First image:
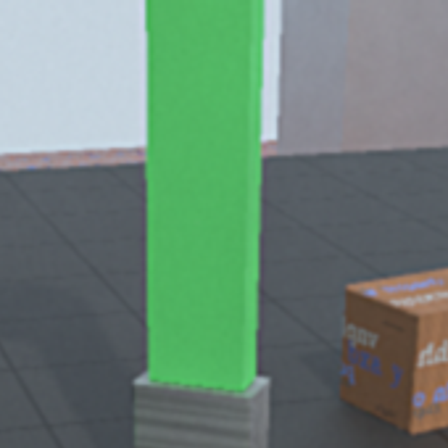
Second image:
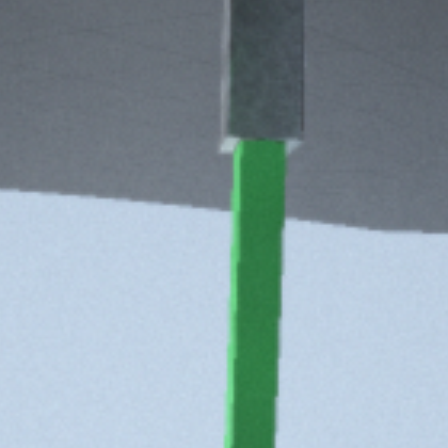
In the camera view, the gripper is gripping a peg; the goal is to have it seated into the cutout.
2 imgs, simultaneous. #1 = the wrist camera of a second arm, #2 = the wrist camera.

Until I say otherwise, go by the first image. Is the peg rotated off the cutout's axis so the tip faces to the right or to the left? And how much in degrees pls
0°
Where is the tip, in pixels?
(201, 379)
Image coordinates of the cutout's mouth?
(201, 380)
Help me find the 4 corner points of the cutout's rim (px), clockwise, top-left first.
(147, 381), (162, 369), (255, 380), (243, 392)
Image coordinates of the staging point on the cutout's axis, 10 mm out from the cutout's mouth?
(202, 323)
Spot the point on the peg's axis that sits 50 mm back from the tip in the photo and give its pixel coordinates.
(204, 69)
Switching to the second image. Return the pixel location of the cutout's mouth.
(259, 146)
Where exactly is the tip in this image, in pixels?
(259, 147)
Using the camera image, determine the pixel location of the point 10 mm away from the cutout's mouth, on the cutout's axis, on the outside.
(257, 210)
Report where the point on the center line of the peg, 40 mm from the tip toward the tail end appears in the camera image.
(250, 405)
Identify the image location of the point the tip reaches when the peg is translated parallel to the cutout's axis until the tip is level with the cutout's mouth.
(259, 146)
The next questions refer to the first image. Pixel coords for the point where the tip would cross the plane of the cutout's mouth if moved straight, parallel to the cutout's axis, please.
(201, 380)
